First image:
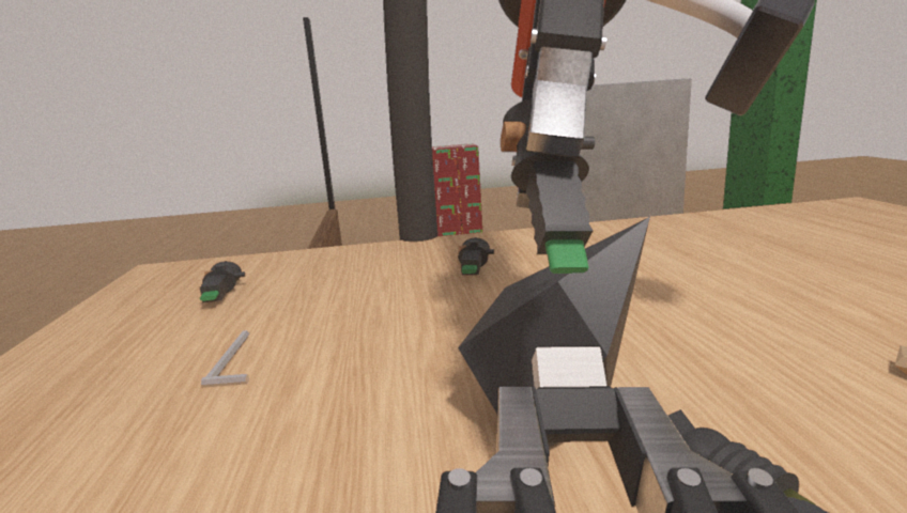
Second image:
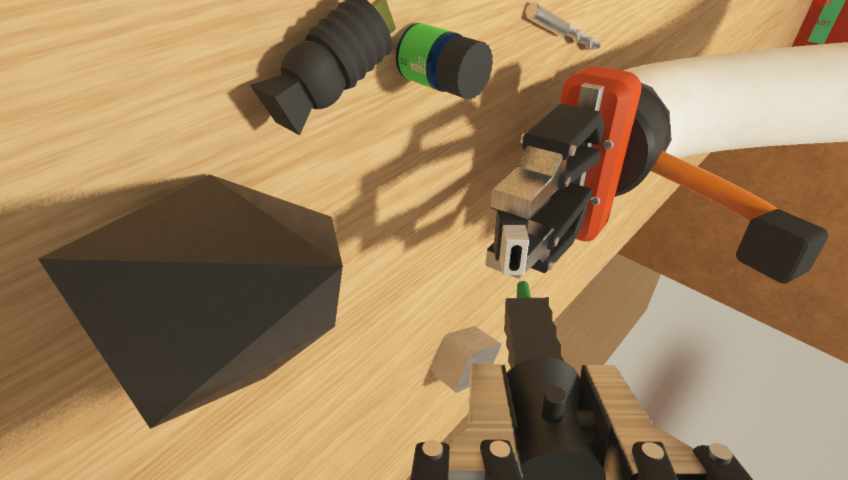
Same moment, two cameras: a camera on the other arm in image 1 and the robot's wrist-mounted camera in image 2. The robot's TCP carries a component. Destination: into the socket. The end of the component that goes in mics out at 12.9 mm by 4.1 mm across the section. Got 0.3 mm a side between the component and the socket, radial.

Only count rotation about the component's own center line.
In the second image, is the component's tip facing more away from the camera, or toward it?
away
